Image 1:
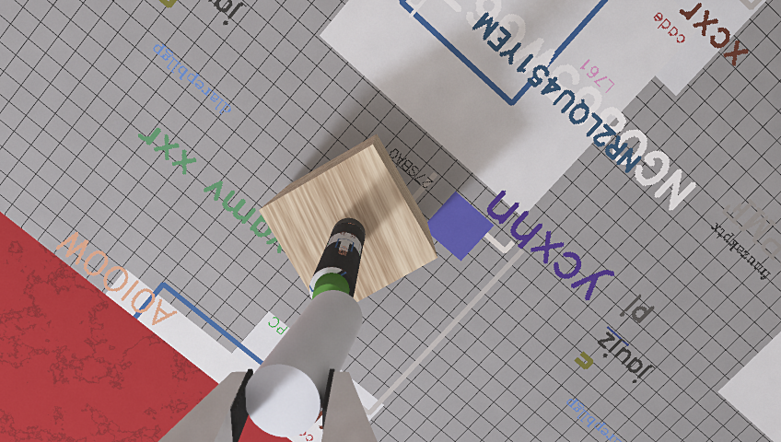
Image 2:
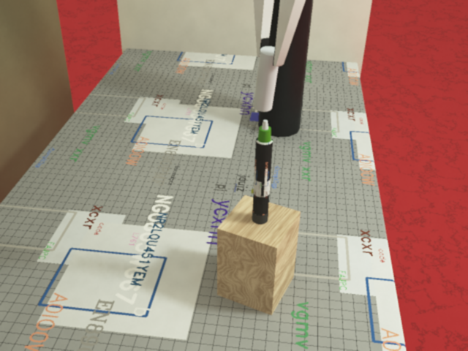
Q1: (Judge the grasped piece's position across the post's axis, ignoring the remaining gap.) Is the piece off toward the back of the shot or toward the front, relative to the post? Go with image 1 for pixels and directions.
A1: Toward the front
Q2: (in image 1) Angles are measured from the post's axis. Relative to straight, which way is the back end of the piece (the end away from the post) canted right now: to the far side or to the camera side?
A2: Far side
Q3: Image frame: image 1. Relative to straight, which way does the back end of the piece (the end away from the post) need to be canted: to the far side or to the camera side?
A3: Camera side
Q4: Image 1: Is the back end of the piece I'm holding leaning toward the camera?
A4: No.
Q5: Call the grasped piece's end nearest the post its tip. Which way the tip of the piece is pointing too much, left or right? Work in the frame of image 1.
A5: It points too much to the right.
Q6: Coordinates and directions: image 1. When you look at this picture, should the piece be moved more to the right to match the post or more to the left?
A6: left
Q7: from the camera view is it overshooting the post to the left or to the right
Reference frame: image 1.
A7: to the right
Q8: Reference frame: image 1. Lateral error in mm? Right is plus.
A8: 3.3 mm
